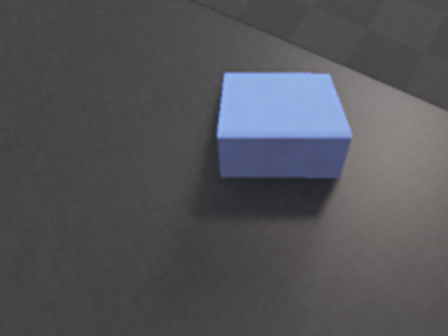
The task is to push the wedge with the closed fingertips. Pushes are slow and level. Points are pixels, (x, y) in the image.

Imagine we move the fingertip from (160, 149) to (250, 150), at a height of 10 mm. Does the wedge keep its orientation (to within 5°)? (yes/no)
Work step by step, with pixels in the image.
In the image, it goes mostly right.
The center of mass is at (280, 123).
The push's line passes below the center of mass.
Pushing right, below the center of mass, turns it counterclockwise.
Answer: no
